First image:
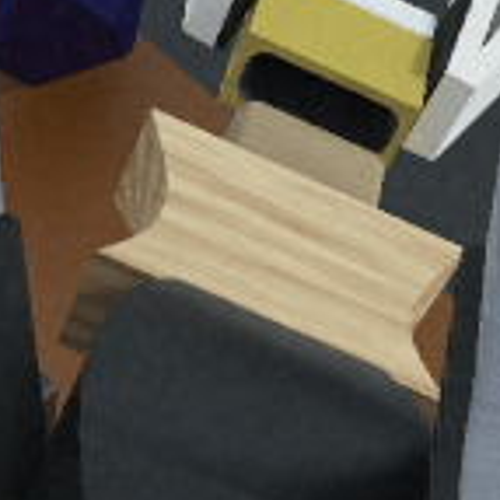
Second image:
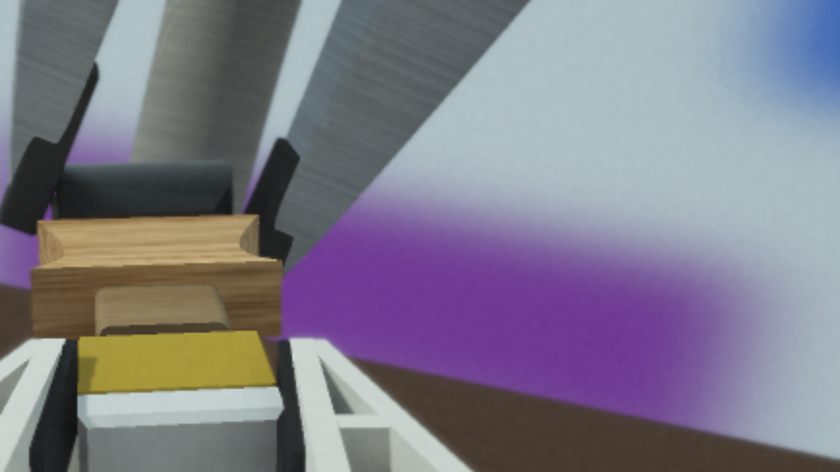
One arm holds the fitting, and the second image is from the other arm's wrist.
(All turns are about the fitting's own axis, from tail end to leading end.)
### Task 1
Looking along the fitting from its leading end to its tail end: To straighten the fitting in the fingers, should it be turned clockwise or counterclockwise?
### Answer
Clockwise
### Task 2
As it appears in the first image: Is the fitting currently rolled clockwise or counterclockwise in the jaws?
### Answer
Clockwise
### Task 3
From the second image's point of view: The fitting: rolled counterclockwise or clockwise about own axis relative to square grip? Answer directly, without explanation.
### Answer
Counterclockwise
